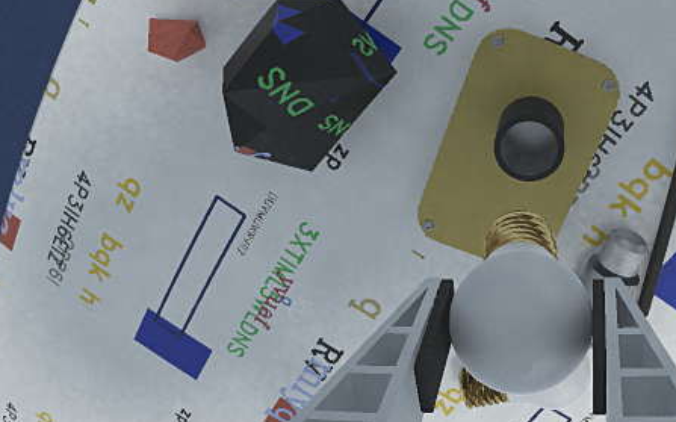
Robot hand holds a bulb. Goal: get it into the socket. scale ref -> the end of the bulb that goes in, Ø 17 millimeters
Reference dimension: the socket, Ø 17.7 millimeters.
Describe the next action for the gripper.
Swing the bulb's tail end 2° left, pivoting on its leading end. Move the bulb 1 mm to the near side. Then push it straight in.
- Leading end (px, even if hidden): (520, 241)
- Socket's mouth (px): (529, 148)
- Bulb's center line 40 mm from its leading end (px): (521, 336)
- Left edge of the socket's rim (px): (500, 146)
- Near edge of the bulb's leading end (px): (523, 211)
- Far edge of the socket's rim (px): (526, 175)
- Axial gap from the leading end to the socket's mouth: 61 mm
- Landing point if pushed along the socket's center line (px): (529, 151)
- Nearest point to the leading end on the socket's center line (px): (520, 238)
